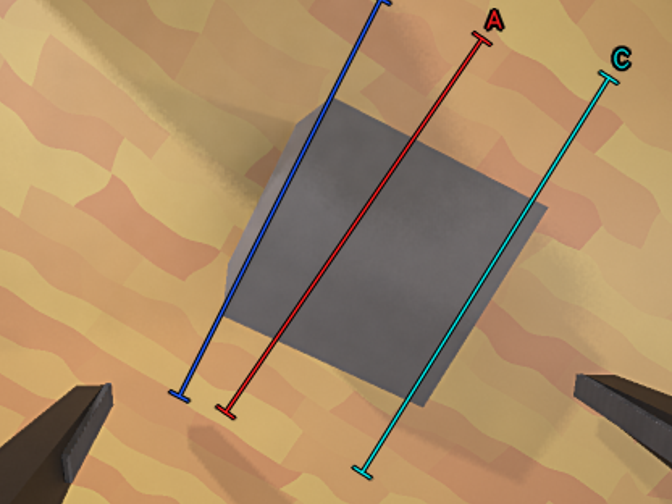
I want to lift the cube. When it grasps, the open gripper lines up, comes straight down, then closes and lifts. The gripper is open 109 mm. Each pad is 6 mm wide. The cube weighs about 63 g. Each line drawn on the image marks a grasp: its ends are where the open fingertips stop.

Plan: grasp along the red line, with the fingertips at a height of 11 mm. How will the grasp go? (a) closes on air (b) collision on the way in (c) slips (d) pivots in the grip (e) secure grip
e
